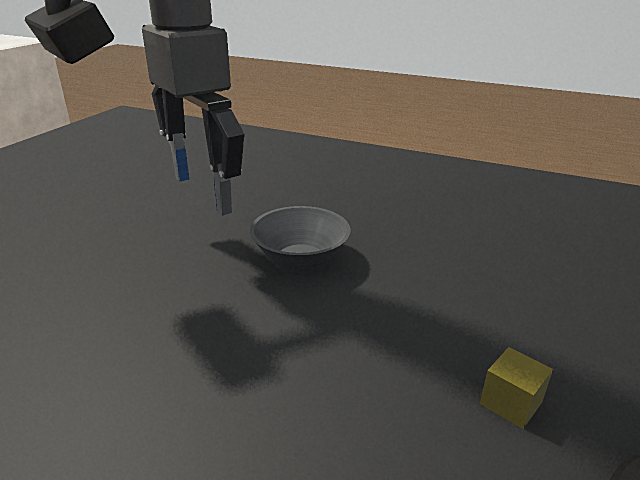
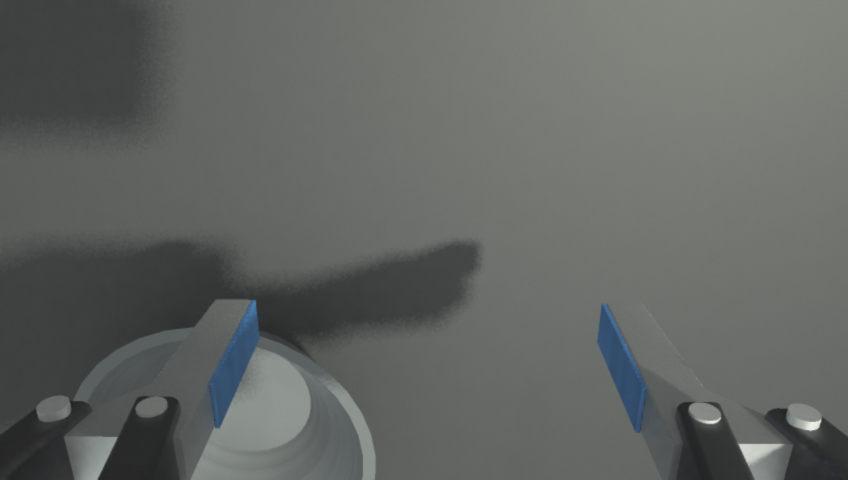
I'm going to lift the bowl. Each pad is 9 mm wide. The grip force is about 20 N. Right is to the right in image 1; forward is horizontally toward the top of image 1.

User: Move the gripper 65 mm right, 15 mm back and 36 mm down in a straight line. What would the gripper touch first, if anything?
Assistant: The bowl
